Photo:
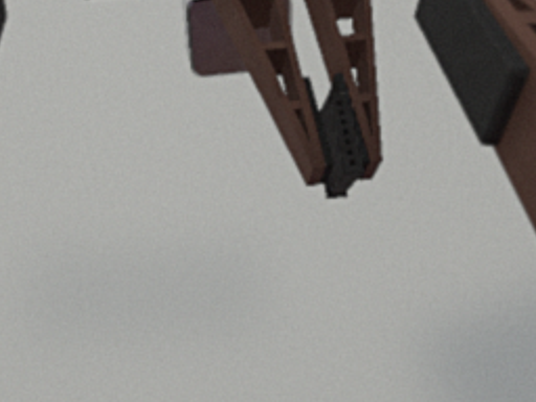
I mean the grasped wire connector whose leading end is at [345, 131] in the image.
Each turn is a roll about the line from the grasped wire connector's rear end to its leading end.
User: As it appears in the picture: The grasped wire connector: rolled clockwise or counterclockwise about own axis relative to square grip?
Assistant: Clockwise
